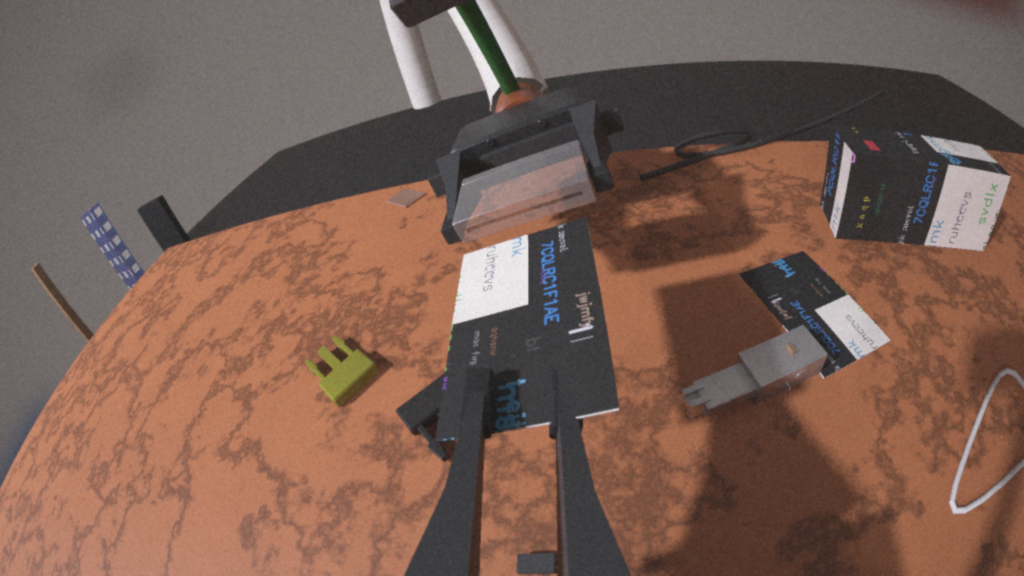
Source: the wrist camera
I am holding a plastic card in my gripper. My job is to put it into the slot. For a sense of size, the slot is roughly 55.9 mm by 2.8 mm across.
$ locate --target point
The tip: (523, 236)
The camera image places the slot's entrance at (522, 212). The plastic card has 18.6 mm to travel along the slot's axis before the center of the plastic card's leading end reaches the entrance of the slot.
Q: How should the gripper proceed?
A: It's lined up and straight, so slide it straight in.

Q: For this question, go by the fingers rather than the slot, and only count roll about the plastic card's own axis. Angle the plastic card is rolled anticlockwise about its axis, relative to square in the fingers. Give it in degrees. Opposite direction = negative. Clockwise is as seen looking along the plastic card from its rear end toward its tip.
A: 21.9

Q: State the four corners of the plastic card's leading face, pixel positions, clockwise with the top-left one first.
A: (466, 253), (582, 217), (583, 219), (467, 255)

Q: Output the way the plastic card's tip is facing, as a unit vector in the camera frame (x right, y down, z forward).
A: [0.02, -0.70, 0.72]

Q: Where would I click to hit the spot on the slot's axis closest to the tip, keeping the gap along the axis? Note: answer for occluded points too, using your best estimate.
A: (522, 237)

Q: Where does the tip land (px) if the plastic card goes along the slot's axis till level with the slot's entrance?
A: (523, 212)

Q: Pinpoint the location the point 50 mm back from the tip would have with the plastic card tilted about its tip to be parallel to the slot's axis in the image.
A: (522, 329)
